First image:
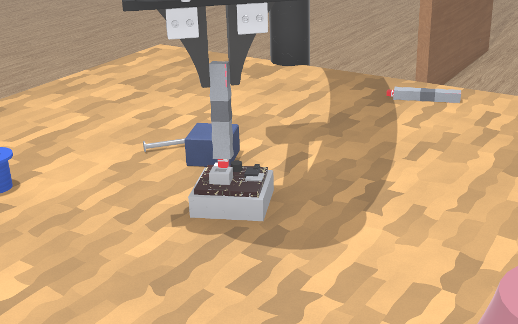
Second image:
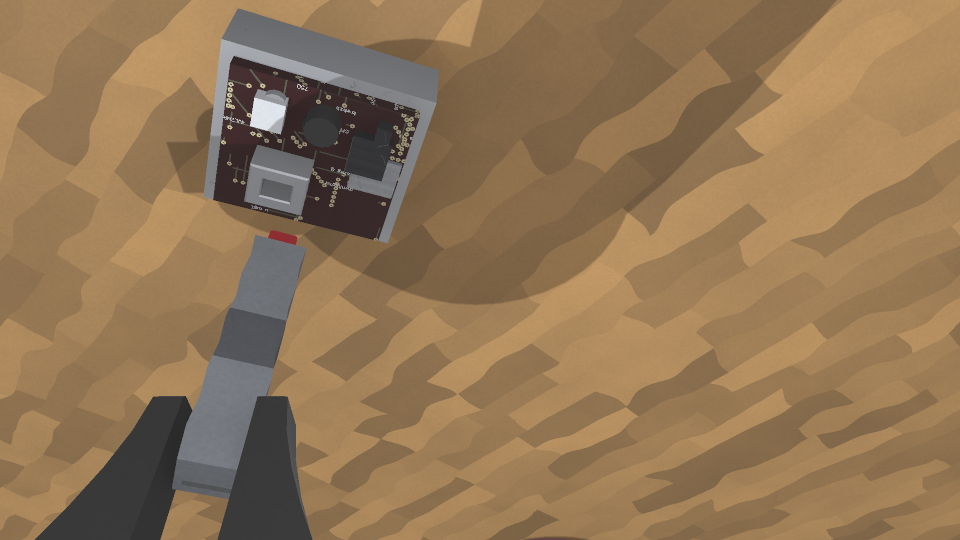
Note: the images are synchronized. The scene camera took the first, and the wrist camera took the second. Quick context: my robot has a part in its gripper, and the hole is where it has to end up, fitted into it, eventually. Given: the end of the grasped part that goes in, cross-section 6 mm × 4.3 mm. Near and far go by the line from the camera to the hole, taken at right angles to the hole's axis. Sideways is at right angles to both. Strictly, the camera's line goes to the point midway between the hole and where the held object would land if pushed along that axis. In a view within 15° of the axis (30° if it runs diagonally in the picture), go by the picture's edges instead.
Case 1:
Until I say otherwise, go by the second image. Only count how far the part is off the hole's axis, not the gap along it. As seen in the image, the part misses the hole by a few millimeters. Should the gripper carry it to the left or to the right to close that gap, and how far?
To the left, 4 mm
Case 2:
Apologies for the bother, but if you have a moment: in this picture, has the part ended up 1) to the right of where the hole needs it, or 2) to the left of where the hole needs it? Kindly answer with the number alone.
1
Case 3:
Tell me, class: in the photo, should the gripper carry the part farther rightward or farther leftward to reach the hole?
It should carry it farther leftward.
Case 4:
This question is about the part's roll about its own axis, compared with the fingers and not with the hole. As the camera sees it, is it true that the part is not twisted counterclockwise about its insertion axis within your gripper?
Yes
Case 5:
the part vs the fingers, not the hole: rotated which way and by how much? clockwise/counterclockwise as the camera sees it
clockwise, 20°
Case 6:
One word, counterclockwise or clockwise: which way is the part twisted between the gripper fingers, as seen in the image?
clockwise
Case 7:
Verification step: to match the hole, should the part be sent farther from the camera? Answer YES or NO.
NO
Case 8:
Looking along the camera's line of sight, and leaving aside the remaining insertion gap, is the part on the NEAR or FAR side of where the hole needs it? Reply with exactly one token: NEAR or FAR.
FAR
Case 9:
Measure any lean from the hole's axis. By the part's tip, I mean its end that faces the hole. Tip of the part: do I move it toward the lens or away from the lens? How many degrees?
Toward the lens, 5°
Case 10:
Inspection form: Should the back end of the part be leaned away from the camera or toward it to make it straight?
The back end should be leaned 5° away from the camera.
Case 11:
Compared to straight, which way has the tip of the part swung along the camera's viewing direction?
Away from the camera
